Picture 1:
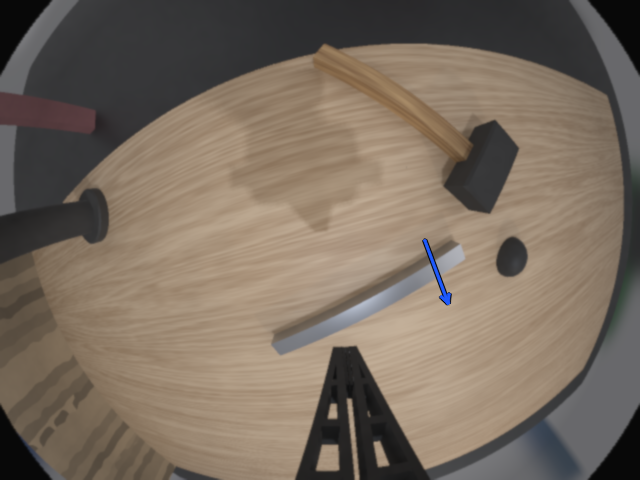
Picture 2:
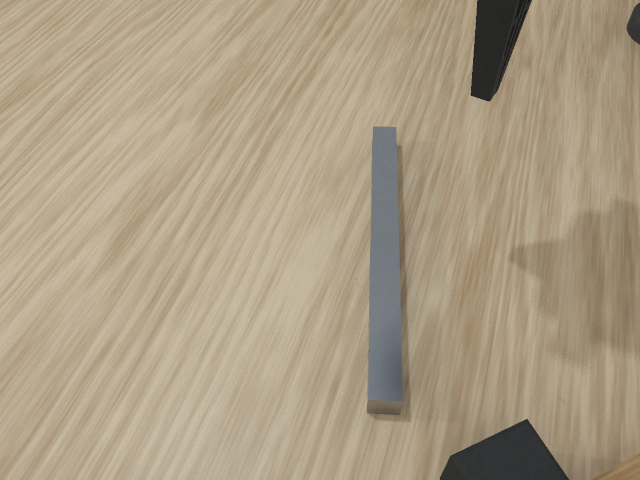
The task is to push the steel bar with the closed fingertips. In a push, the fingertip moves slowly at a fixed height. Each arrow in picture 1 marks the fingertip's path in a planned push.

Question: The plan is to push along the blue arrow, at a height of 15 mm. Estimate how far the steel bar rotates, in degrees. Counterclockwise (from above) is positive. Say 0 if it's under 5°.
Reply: -27

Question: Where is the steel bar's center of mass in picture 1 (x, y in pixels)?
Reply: (367, 303)
